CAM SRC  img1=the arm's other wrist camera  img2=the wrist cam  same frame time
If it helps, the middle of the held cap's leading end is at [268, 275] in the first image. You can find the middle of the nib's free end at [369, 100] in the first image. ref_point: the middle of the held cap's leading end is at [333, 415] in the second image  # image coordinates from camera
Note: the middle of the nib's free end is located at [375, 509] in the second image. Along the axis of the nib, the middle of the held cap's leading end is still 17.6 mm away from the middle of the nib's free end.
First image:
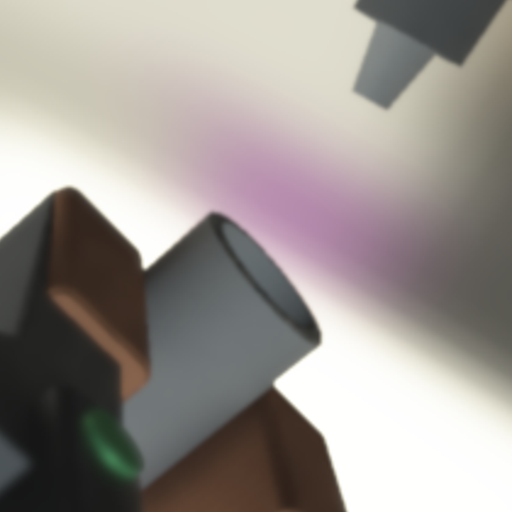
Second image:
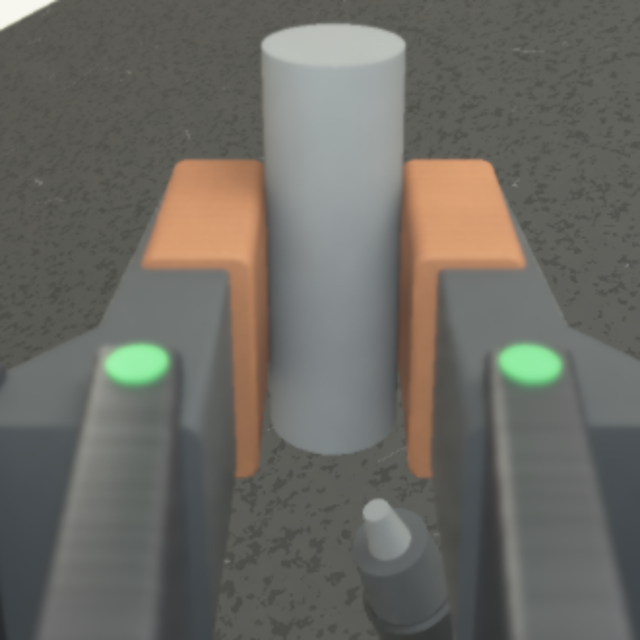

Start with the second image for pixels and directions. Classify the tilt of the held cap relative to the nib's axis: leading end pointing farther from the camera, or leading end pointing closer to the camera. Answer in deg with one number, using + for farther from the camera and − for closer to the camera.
-3
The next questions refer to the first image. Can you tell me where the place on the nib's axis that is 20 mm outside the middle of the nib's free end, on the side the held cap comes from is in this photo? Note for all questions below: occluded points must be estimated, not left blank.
[254, 296]
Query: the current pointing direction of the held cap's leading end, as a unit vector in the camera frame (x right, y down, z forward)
[0.73, -0.64, -0.24]
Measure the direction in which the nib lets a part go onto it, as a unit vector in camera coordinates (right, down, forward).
[0.48, -0.86, -0.18]
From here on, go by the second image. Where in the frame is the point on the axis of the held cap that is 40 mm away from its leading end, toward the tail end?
[333, 110]
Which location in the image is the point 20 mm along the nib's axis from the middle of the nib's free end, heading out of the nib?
[328, 400]
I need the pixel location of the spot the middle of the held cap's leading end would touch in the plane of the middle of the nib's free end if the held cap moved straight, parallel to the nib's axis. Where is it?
[375, 511]
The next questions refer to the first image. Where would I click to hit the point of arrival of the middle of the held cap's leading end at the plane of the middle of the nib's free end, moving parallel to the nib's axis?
[371, 101]
